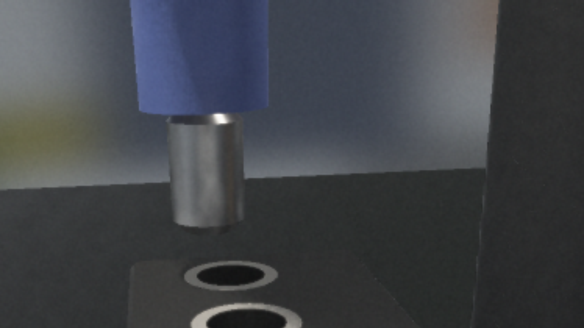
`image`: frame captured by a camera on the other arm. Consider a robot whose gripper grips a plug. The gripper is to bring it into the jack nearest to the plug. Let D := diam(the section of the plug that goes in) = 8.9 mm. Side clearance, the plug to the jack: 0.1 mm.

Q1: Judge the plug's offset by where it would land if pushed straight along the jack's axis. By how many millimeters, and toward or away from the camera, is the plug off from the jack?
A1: 3.4 mm toward the camera.
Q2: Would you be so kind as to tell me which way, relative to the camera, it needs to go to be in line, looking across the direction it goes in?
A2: Away from the camera
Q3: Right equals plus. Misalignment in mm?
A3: -2.5 mm
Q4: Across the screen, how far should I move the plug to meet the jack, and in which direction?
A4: 2.5 mm to the right
